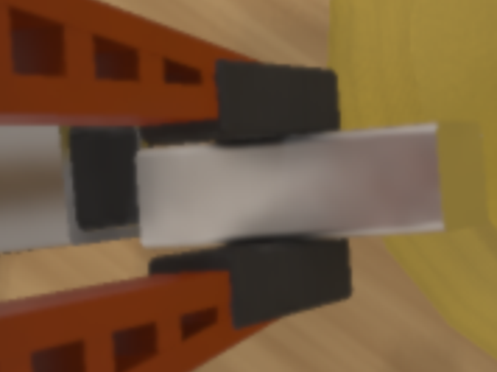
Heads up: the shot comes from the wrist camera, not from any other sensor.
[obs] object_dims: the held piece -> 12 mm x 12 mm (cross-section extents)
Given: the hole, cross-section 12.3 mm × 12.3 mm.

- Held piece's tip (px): (173, 196)
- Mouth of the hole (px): (109, 176)
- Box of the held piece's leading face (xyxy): [135, 146, 208, 251]
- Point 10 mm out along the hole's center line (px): (183, 167)
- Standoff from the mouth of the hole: 4.8 mm
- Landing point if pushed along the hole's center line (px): (139, 200)
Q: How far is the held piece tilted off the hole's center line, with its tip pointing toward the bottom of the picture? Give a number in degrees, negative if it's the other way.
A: -1.9
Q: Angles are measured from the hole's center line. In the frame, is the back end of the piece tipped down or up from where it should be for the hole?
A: down
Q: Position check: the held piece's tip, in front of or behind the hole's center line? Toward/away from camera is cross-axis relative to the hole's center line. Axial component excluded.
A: Behind
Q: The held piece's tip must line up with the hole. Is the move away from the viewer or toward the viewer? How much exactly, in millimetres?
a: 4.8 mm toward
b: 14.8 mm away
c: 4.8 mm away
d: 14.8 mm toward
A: a
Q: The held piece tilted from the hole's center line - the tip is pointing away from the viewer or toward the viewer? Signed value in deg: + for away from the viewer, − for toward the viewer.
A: +3.6
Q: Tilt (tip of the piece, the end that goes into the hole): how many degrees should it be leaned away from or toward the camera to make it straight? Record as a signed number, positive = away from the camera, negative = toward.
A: -3.6°
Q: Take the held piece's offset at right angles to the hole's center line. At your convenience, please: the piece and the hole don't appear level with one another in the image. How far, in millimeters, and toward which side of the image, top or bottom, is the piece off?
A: Toward the bottom, 3.4 mm
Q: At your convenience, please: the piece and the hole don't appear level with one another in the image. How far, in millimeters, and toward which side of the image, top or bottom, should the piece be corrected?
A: Toward the top, 3.4 mm
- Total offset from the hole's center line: 5.9 mm
